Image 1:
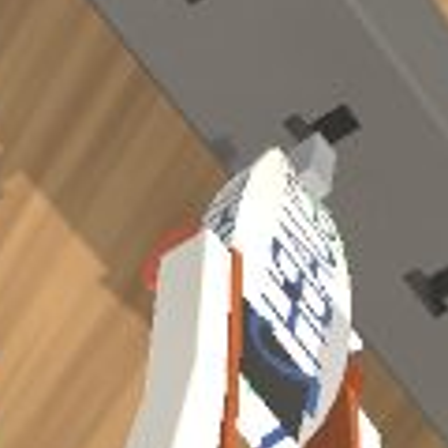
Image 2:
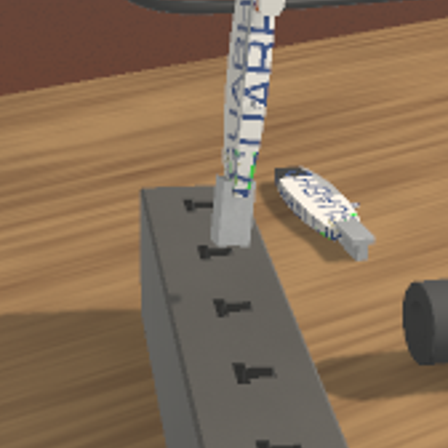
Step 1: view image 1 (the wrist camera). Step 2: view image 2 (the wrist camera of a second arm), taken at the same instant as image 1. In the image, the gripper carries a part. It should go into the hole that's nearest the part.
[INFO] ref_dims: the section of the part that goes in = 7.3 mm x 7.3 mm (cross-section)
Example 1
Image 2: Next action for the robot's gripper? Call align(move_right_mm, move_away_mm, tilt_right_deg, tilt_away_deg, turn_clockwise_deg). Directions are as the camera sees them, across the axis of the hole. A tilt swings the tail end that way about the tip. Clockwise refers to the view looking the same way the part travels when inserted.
align(1.0, -4.5, -4, -15, 4)
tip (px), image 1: (301, 160)
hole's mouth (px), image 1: (326, 131)
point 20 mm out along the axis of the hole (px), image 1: (325, 225)
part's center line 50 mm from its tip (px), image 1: (262, 341)
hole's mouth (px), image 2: (233, 307)
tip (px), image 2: (230, 243)
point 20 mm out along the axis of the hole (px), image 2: (236, 221)
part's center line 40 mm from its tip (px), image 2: (250, 50)
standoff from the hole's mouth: 13 mm
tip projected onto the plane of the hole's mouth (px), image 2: (228, 296)
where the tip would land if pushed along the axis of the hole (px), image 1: (303, 104)
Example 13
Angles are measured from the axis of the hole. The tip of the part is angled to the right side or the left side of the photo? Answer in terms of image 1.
It is angled to the right side.
